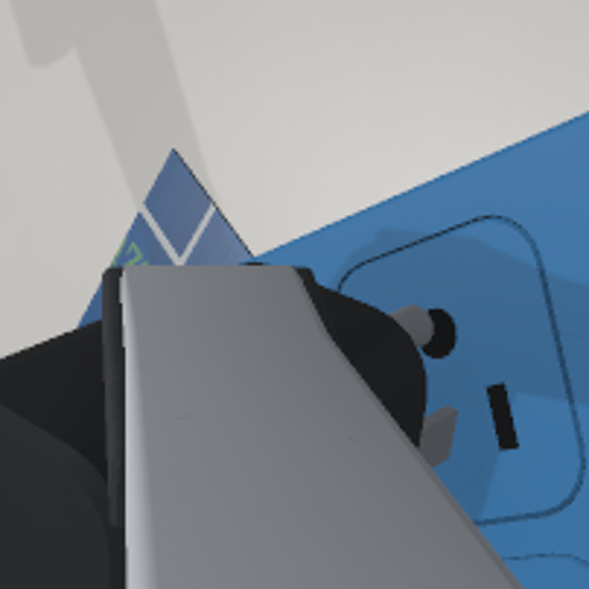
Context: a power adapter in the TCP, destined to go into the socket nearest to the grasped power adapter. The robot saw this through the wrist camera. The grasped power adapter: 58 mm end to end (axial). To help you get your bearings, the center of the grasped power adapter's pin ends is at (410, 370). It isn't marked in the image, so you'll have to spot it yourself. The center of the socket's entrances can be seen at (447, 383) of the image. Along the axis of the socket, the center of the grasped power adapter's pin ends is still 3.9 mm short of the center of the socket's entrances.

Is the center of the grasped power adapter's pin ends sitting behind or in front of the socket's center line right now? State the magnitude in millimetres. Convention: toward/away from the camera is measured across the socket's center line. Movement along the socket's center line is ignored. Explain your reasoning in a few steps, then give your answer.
Tip at (410, 370), socket at (447, 383)
Gap along the axis ≈ 3.9 mm
Pushed straight in, it lands at (432, 366)
Its miss has a component of 11.8 px away from the viewer
Scale that way ≈ 6.93 px/mm
Offset = 11.8 / 6.93 = 1.7 mm
=> Behind, 1.7 mm
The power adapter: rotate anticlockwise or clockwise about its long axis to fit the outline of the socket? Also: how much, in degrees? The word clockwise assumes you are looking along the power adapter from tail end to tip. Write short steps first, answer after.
Across its tip, its midline runs from (400, 432) to (420, 305)
Matched to the socket, that would run from (435, 437) to (384, 303)
So it's rolled about 35° clockwise
=> Anticlockwise, 35 degrees
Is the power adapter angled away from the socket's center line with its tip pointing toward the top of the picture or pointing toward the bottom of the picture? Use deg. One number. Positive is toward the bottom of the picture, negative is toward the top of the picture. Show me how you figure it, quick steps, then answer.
Tip at (410, 370)
50 mm back along its center line: (81, 539)
If it were straight, that would be at (48, 433)
The difference has a component of 110.1 px toward the bottom of the picture
At about 10.77 px/mm, that's 110.1 / 10.77 = 10.2 mm
Its tail end leans asin(10.2 / 50) = 12° that way, so its tip points toward the top of the picture
=> -12
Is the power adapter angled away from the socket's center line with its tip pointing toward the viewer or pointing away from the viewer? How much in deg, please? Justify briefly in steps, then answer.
If it were straight, the power adapter would be seen about 41° from end-on
It's seen about 41° from end-on
Its tail end leans 41 - 41 = 0°
=> 0 degrees
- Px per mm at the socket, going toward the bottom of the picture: 8.7
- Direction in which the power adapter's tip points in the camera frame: [0.75, -0.36, 0.55]
